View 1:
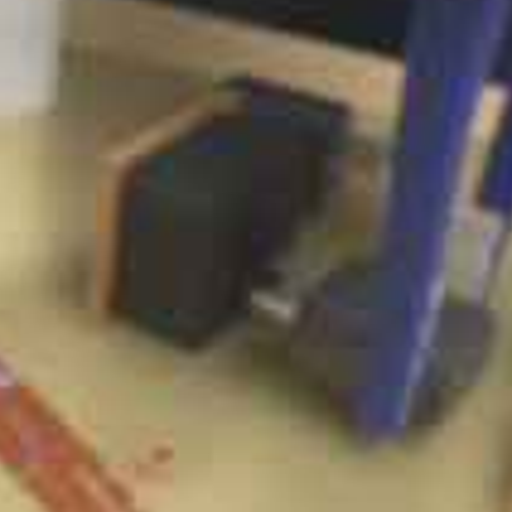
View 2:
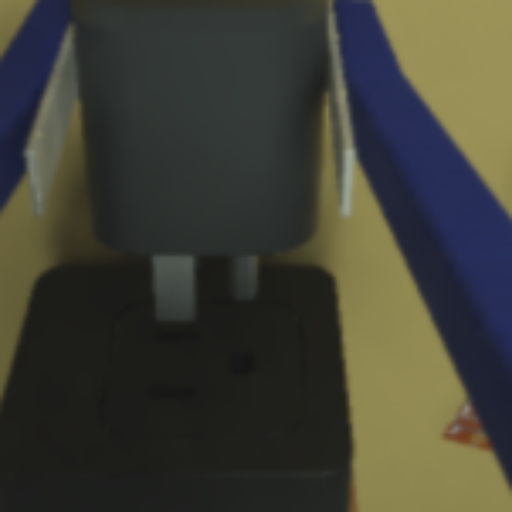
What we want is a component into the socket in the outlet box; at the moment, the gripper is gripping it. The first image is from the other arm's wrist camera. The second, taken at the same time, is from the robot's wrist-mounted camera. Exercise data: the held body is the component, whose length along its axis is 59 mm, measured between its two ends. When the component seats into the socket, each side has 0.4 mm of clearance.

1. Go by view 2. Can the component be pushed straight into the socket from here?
Not yet. Shift the component 0.7 mm left and 8.8 mm closer to the camera. Then slide it straight in.
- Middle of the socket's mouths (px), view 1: (246, 248)
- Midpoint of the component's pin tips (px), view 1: (264, 286)
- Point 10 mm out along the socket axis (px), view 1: (278, 261)
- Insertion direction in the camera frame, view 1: [-0.81, -0.38, 0.45]
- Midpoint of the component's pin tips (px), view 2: (208, 293)
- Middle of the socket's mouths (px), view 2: (205, 363)
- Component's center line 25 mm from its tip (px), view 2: (205, 171)
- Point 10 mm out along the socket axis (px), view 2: (204, 317)
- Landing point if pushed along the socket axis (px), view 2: (209, 325)
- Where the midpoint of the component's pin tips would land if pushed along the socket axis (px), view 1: (240, 276)
